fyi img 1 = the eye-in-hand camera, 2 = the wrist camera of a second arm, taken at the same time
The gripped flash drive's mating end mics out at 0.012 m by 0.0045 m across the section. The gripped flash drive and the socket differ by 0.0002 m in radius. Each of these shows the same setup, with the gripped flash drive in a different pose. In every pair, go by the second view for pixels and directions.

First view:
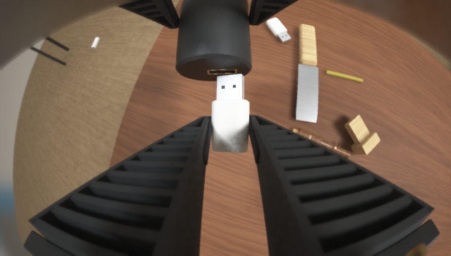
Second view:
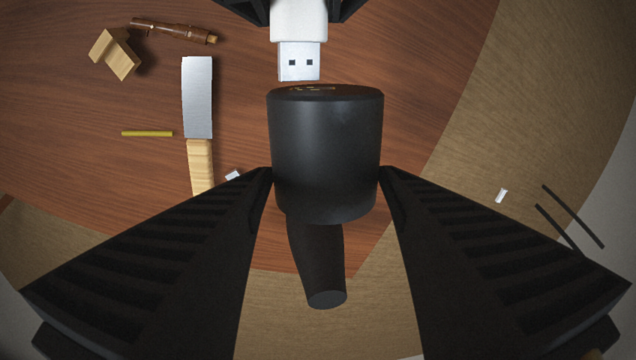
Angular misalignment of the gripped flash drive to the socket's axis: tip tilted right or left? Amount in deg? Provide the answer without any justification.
2 degrees left

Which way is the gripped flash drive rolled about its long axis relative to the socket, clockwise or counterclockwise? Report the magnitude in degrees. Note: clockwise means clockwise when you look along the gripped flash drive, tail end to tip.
20 degrees counterclockwise

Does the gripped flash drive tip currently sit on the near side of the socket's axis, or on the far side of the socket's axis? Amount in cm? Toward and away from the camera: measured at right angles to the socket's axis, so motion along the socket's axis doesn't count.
0.12 cm to the near side

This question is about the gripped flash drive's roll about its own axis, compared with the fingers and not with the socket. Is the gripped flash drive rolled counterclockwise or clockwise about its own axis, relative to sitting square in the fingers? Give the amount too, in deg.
20 degrees counterclockwise
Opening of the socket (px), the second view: (312, 88)
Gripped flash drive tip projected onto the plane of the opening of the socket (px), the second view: (299, 89)

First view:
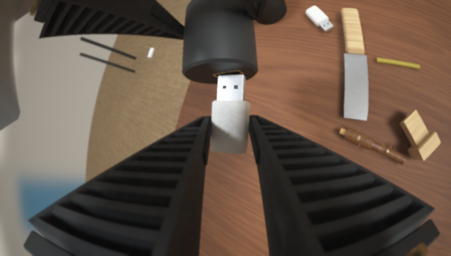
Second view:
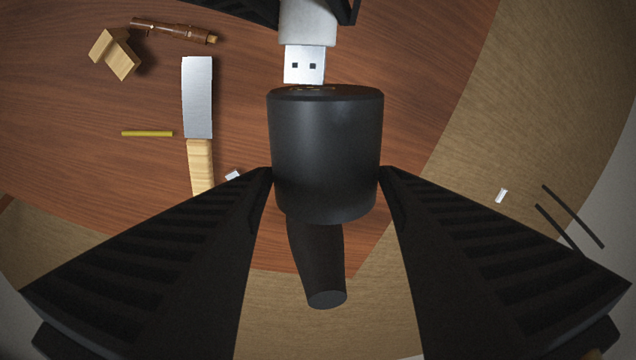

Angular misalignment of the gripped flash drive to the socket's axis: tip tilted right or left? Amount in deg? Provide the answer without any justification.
5 degrees left

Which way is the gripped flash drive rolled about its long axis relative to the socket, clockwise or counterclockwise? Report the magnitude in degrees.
7 degrees clockwise

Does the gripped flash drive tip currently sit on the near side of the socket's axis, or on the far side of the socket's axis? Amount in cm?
0.10 cm to the near side

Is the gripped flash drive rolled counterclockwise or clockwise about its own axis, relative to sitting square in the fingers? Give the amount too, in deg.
17 degrees counterclockwise
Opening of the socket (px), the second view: (312, 88)
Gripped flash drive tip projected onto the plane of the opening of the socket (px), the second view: (304, 88)

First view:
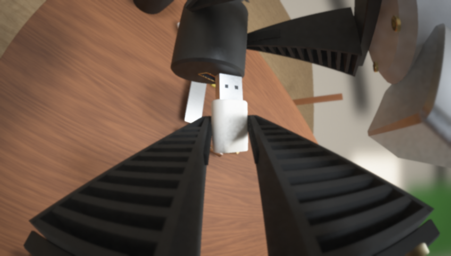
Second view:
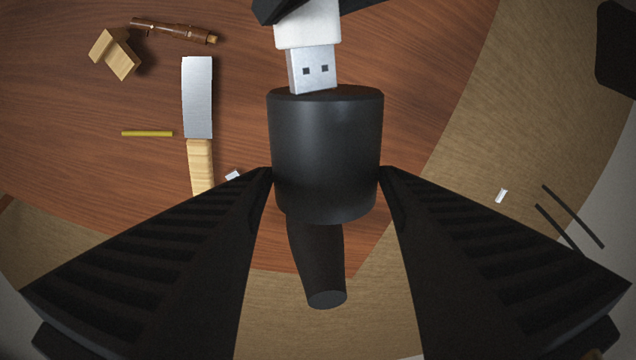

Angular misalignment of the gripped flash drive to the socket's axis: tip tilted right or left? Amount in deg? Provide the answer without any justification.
4 degrees right

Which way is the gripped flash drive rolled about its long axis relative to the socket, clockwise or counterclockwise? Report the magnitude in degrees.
27 degrees counterclockwise

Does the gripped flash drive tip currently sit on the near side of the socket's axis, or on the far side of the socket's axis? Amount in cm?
1.12 cm to the near side

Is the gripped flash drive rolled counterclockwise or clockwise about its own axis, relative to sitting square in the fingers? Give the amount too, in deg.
31 degrees clockwise
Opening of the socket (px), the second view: (312, 88)
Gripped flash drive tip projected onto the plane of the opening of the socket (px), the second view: (314, 92)

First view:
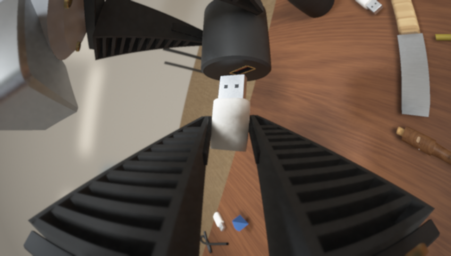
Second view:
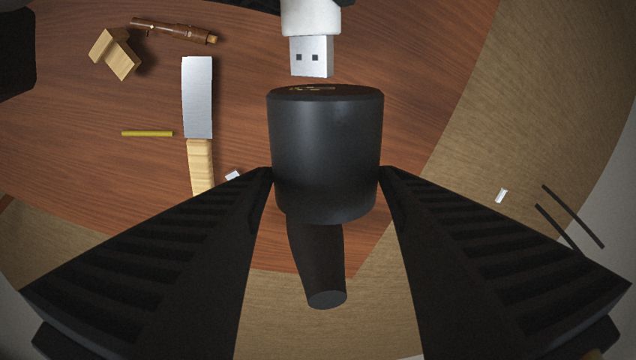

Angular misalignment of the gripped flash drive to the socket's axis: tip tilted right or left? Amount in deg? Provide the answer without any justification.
1 degree right

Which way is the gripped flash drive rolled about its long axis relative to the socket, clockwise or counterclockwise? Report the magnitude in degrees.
31 degrees clockwise

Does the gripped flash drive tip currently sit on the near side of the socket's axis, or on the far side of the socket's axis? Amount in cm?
0.52 cm to the near side

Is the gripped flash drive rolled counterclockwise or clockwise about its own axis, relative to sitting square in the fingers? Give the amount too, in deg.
22 degrees counterclockwise
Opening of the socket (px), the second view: (312, 88)
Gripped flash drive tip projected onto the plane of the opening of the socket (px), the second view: (312, 90)

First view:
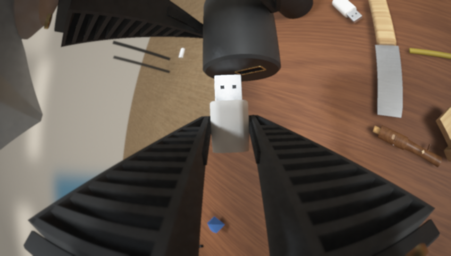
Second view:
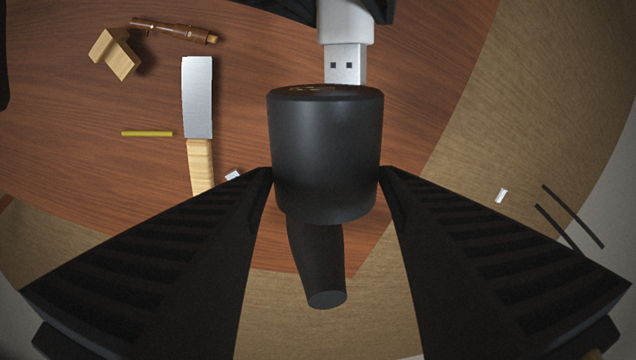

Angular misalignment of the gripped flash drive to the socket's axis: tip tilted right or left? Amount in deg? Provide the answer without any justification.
0 degrees

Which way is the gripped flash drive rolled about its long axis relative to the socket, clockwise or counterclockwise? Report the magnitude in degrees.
36 degrees clockwise

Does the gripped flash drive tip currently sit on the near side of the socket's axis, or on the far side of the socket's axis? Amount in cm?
0.38 cm to the near side

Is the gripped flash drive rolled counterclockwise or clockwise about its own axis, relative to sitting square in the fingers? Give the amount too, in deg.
0 degrees
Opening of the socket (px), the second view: (312, 88)
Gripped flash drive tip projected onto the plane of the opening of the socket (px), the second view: (344, 89)

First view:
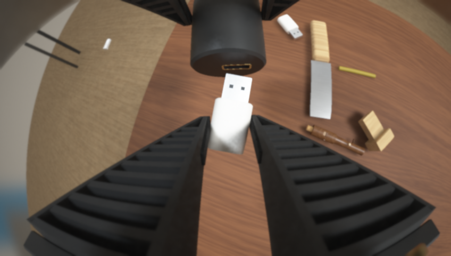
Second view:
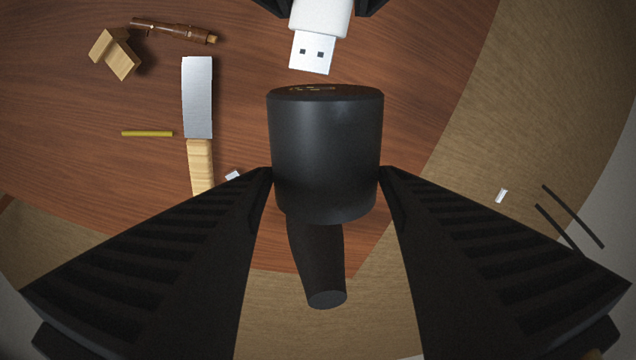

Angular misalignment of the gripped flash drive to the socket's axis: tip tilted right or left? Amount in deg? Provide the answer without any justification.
12 degrees left

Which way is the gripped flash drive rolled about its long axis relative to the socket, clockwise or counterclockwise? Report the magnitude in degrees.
6 degrees clockwise

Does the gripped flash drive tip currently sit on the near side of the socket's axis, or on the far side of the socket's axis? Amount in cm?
0.14 cm to the near side

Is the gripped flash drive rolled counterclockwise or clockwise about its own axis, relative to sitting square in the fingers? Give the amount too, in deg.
1 degree clockwise
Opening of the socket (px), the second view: (312, 88)
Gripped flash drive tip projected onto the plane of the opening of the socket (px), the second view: (309, 88)
